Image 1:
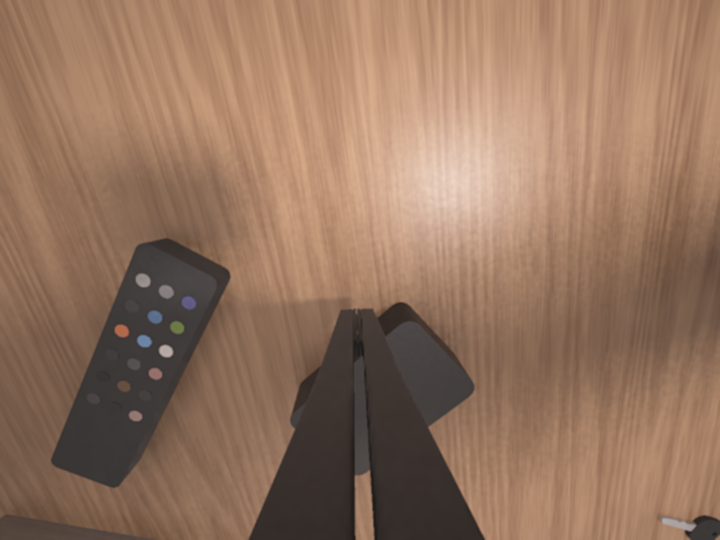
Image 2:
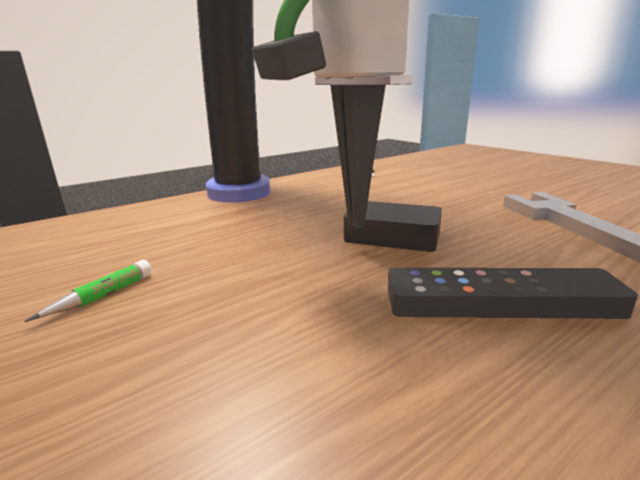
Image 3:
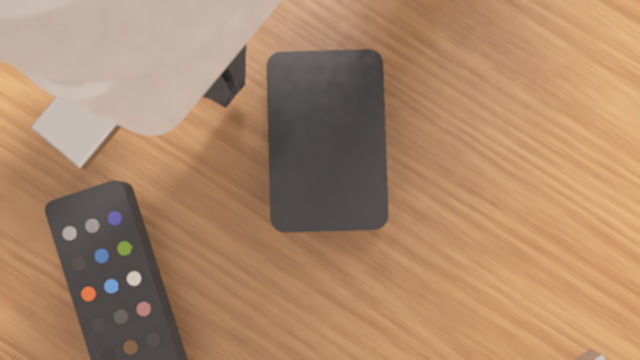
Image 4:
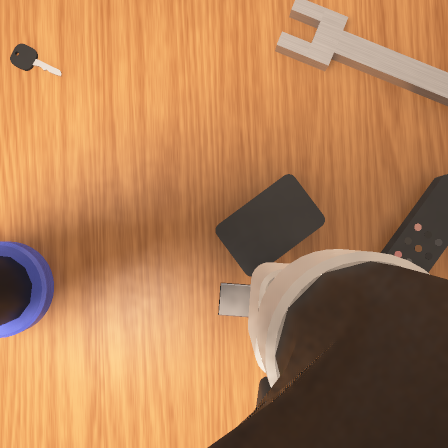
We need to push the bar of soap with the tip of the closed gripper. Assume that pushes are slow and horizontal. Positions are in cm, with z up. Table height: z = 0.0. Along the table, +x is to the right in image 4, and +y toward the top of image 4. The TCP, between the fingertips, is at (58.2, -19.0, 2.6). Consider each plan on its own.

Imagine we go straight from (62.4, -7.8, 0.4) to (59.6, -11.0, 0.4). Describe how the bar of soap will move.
It slides along with almost no turn.

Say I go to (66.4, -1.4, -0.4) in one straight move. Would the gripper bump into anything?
Yes

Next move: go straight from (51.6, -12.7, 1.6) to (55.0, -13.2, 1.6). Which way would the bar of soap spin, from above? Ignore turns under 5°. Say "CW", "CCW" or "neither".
CCW

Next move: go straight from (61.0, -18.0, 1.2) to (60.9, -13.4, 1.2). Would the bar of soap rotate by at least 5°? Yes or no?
Yes

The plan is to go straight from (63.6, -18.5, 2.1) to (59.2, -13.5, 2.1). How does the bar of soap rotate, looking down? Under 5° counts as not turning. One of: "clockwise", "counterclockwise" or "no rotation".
counterclockwise

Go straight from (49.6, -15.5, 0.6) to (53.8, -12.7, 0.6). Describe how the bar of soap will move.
It slides, and turns clockwise by about 15° (seen from above).

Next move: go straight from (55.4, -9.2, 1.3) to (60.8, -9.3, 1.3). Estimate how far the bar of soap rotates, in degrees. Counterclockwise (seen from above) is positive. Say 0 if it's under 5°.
-15

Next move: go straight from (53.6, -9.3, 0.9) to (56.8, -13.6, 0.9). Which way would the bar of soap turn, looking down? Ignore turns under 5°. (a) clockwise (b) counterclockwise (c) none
b

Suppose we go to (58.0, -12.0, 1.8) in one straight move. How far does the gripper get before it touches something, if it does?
About 1.3 cm

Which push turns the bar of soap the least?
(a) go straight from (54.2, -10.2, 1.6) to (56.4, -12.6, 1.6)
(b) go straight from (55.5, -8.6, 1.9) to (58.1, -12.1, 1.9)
(a)

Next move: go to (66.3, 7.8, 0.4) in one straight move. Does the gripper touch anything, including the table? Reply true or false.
true
